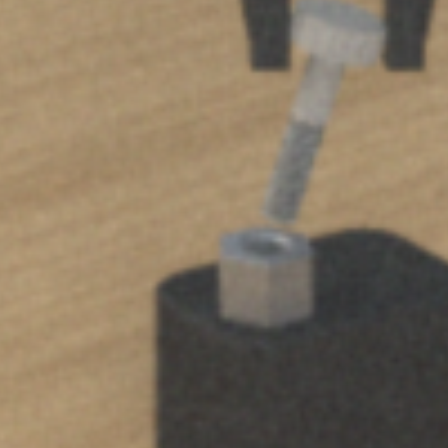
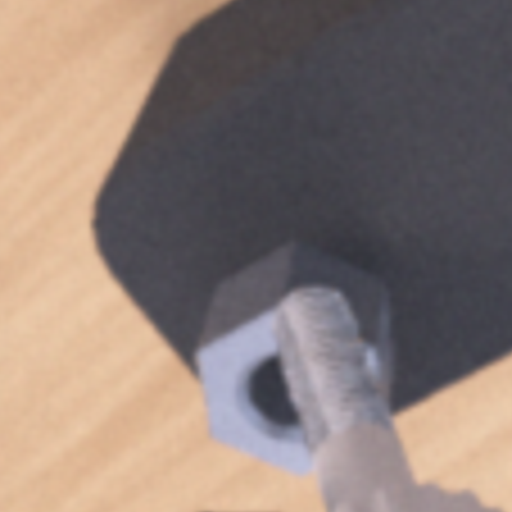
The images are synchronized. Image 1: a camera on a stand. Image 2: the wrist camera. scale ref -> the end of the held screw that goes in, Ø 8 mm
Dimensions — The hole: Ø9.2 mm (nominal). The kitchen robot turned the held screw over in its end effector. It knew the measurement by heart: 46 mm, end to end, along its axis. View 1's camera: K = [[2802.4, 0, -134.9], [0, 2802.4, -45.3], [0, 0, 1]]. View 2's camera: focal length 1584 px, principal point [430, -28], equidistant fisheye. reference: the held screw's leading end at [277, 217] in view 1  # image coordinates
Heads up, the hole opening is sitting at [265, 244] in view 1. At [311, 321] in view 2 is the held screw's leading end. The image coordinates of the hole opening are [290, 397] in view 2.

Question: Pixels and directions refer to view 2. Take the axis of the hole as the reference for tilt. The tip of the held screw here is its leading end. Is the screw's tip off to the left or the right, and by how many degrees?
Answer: The left, 16°

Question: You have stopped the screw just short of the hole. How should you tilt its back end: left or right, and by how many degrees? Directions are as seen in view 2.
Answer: Left, 16°

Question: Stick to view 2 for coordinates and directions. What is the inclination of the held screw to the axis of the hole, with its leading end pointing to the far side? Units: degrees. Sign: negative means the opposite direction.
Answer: 3

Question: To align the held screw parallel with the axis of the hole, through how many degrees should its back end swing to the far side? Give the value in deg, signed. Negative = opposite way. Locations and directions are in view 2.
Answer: 3
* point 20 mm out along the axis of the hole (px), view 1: [265, 153]
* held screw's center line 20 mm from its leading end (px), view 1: [305, 131]
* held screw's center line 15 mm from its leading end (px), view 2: [340, 407]
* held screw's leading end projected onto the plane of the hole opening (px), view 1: [277, 225]

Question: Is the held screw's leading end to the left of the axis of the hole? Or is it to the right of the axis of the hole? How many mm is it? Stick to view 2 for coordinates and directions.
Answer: 1 mm right
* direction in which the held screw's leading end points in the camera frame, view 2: [-0.24, -0.32, 0.92]
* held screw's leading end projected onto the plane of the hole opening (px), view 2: [313, 311]

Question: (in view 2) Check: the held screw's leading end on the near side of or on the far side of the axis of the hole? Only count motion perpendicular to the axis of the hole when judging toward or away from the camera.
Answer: near side

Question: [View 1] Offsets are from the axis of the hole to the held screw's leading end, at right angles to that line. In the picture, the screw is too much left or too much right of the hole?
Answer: Too much right

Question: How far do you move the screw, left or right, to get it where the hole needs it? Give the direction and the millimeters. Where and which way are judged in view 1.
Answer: 3 mm left
